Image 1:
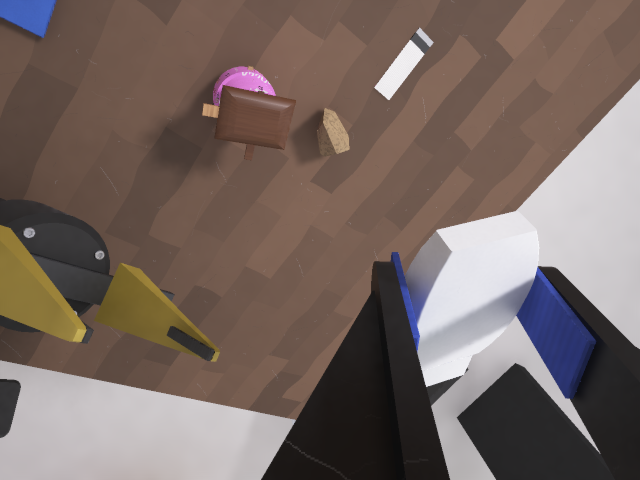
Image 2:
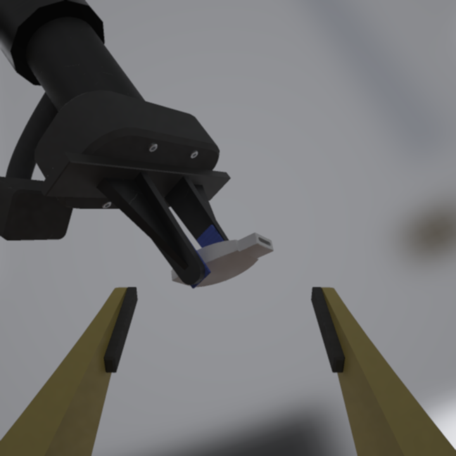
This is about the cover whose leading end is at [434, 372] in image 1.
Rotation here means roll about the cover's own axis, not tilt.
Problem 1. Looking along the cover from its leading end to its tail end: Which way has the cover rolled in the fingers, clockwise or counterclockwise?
Clockwise

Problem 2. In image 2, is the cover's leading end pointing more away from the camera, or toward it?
Toward

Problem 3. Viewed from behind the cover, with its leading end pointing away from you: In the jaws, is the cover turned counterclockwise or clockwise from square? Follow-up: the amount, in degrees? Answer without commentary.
Counterclockwise, 20 degrees

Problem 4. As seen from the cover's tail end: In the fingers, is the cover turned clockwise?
No
